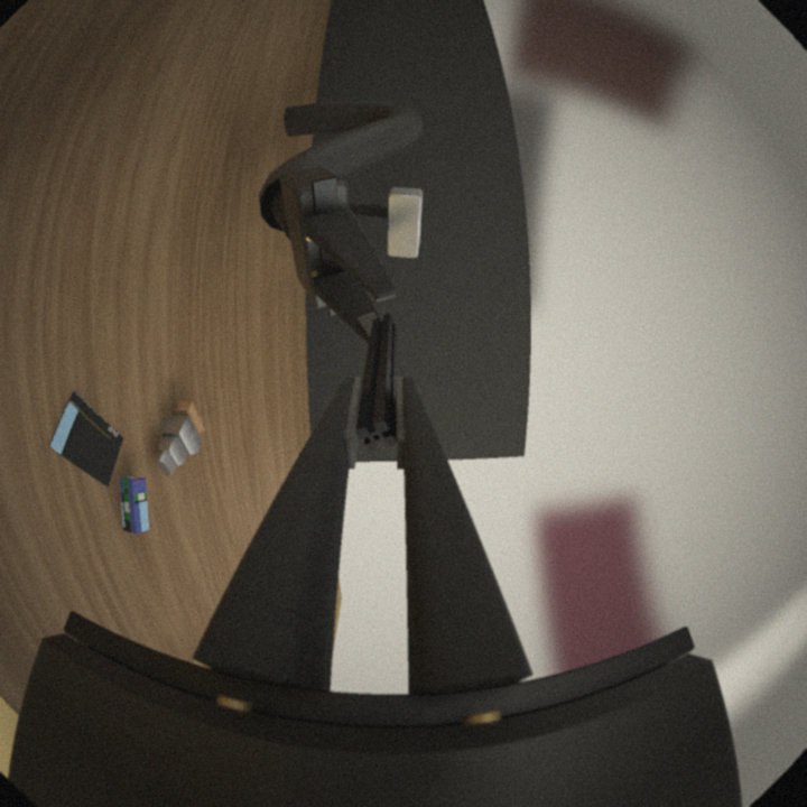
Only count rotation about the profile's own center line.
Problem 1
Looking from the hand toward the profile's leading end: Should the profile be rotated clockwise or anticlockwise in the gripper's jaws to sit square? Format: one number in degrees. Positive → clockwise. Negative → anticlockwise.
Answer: 24.0

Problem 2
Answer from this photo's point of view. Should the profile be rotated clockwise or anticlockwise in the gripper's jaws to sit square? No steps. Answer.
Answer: Clockwise

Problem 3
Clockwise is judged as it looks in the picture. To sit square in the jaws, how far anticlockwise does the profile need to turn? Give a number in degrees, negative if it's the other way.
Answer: -24.0

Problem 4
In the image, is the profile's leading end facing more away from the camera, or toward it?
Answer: Away
